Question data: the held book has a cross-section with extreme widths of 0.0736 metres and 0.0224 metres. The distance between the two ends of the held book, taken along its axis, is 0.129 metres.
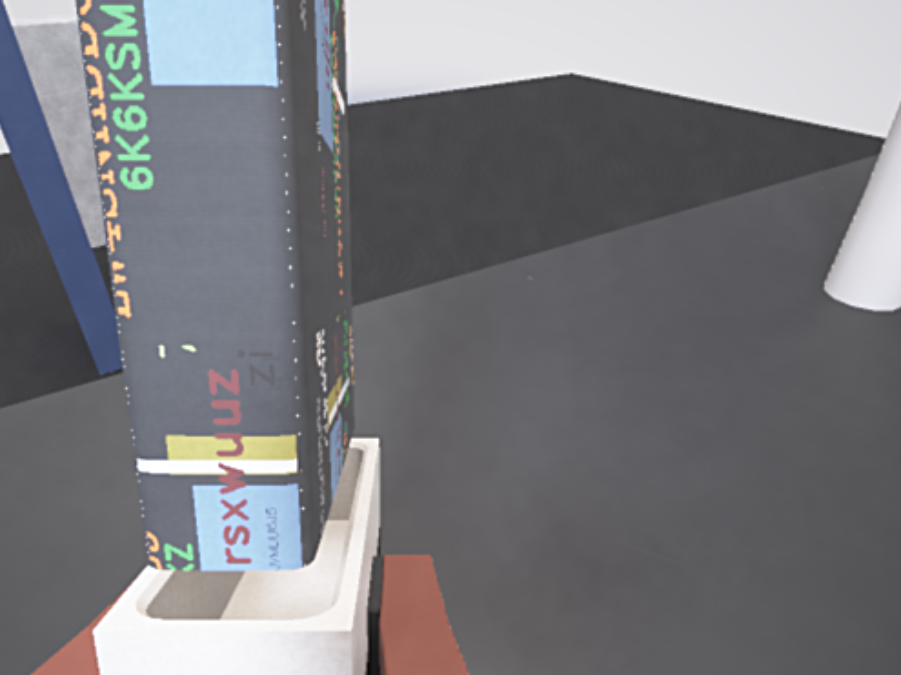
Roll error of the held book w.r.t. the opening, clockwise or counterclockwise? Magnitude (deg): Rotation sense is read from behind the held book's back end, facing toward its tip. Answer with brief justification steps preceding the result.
Across its tip, its midline runs from [221, 475] to [340, 475]
Matched to the opening, that would run from [221, 475] to [340, 475]
So it's rolled about 0°
So: 0°

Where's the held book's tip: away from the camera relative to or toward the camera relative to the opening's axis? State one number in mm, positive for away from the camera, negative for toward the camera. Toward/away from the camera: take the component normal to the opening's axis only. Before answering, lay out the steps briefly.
Tip at [281, 475], opening at [286, 500]
Gap along the axis ≈ 3.8 mm
Pushed straight in, it lands at [282, 494]
Its miss has a component of 6.8 px away from the camera
Scale that way ≈ 1.95 px/mm
Offset = 6.8 / 1.95 = 3.5 mm
So: 3.5

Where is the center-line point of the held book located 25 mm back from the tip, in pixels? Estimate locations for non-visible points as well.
[273, 341]

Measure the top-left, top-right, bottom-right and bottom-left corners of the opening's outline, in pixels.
[266, 442], [364, 442], [326, 614], [133, 614]

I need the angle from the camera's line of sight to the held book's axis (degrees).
71

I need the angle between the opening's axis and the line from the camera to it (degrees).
68

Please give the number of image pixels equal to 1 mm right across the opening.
5.5

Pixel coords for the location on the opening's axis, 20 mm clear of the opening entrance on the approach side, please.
[280, 394]

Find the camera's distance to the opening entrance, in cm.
11.4 cm

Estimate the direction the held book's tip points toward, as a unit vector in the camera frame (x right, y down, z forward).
[0.00, 0.96, 0.28]

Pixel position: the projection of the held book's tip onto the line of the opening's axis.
[285, 481]
